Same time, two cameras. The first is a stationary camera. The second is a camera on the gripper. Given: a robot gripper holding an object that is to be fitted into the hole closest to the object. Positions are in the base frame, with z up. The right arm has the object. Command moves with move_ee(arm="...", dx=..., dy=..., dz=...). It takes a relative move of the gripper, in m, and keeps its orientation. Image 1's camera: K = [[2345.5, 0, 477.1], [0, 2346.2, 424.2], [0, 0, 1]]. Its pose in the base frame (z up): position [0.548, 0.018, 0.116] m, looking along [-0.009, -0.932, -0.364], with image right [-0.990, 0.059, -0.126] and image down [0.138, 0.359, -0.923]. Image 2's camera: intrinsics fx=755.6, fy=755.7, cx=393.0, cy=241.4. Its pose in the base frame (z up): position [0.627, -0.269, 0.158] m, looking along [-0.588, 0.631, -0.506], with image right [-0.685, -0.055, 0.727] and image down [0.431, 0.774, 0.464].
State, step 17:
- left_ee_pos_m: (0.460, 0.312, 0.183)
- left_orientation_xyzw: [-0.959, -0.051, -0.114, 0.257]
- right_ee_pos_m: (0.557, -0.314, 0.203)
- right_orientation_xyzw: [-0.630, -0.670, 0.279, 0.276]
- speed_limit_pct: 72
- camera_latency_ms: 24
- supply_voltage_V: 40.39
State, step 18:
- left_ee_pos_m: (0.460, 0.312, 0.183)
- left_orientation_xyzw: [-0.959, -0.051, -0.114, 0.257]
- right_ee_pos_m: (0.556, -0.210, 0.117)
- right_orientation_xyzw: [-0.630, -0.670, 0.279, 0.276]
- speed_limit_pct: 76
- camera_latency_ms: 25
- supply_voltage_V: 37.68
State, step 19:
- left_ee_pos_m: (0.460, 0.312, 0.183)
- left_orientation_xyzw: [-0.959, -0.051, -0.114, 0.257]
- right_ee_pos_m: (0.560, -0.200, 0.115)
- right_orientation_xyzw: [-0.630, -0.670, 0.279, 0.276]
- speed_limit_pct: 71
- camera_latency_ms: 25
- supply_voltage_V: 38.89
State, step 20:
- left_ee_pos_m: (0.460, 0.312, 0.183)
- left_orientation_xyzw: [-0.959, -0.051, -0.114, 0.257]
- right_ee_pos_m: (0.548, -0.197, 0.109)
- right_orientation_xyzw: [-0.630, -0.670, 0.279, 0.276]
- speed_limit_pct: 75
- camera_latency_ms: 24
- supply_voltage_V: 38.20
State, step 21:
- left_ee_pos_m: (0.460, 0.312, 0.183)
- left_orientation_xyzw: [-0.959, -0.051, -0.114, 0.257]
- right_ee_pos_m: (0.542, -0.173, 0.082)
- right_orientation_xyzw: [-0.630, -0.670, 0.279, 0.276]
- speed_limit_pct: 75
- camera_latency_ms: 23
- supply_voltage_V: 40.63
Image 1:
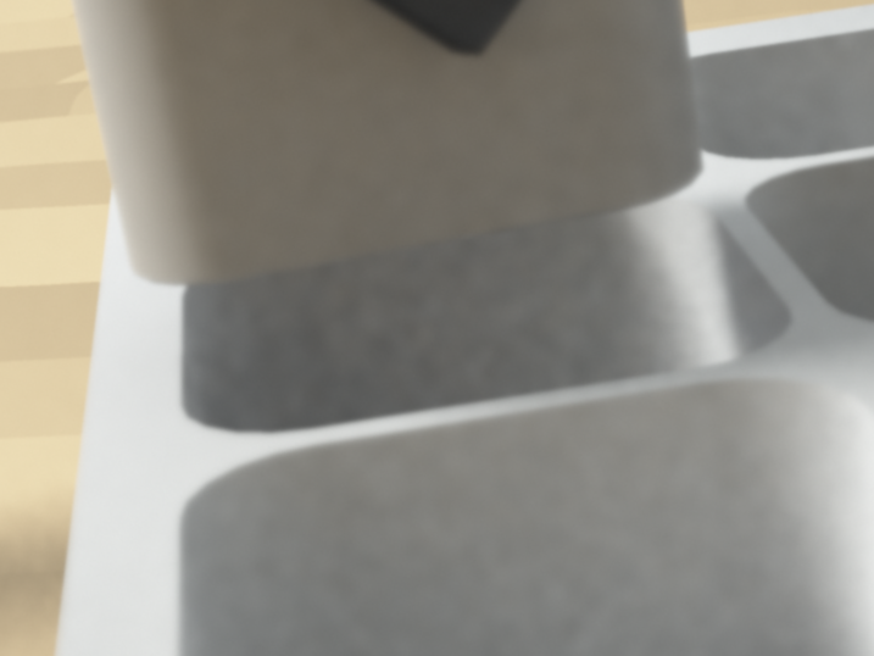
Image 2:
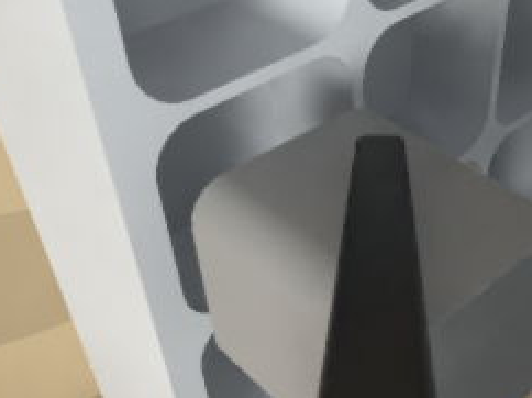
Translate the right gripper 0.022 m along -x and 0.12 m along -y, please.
move_ee(arm="right", dx=-0.022, dy=-0.120, dz=0.000)
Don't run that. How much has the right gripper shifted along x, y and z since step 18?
(-0.014, 0.037, -0.035)
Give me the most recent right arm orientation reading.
[-0.630, -0.670, 0.279, 0.276]
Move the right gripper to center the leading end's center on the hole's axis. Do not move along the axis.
move_ee(arm="right", dx=-0.004, dy=-0.002, dz=0.000)
